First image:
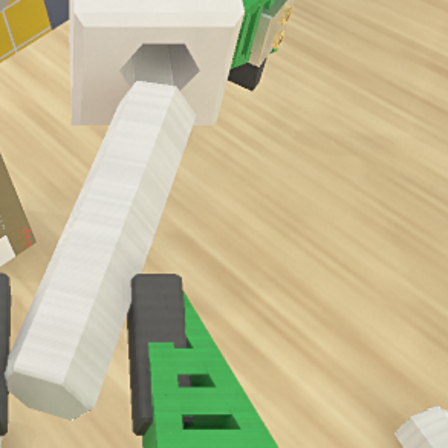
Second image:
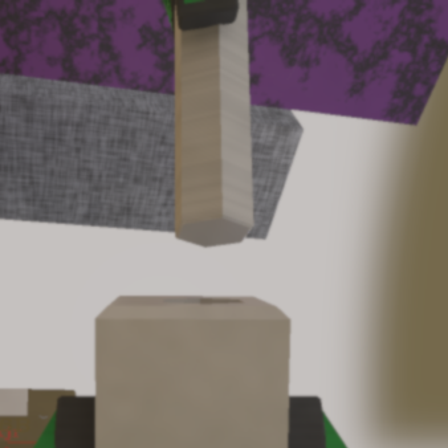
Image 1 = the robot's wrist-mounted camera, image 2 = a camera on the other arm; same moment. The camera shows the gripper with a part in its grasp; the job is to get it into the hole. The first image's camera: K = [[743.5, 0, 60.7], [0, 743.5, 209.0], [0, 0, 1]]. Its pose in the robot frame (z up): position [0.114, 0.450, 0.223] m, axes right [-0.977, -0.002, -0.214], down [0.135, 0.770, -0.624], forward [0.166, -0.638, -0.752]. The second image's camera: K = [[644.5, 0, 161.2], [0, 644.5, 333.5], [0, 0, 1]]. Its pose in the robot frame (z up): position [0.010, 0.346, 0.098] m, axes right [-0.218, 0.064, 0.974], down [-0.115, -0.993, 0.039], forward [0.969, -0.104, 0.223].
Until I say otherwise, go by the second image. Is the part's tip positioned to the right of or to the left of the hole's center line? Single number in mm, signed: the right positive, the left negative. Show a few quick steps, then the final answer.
Tip at [213, 233], hole at [202, 300]
Gap along the axis ≈ 11.4 mm
Pushed straight in, it lands at [212, 300]
Its miss has a component of 9.8 px to the right
Scale that way ≈ 5.84 px/mm
Offset = 9.8 / 5.84 = 1.7 mm
Answer: 1.7
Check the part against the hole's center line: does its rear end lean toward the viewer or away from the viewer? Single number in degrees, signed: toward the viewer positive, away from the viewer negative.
-21
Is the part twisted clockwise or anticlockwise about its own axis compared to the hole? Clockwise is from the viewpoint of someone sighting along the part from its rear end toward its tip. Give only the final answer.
anticlockwise
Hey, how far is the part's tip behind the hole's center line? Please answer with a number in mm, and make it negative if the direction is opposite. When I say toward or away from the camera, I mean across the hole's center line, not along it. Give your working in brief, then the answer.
The second image: tip at [213, 233], hole at [202, 300]
The first image: tip at [157, 107], hole at [159, 70]
Let g be the gap along the axis, d the offset away from the second image's camera, and s the offset to the right in the second image
s ≈ 1.7 mm
In the second image it looks 11.5 mm out along the axis: 1.0 g + 0.07 d = 11.5
In the first image it looks -1.2 mm across the axis (right is positive): -0.96 d + 0.27 s = -1.2
Solving: g = 11.4 mm, d = 1.7 mm
Answer: 1.7
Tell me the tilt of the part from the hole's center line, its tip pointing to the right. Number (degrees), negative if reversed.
1
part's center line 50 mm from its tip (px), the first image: [62, 349]
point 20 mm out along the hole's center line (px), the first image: [169, 151]
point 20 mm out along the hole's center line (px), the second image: [204, 181]
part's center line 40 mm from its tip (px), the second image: [210, 32]
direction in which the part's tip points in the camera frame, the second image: [0.00, 0.97, -0.24]
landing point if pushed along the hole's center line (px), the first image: [152, 63]
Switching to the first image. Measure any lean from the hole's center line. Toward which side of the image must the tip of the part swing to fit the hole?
Left
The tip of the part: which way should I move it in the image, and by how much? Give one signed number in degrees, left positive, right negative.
20°
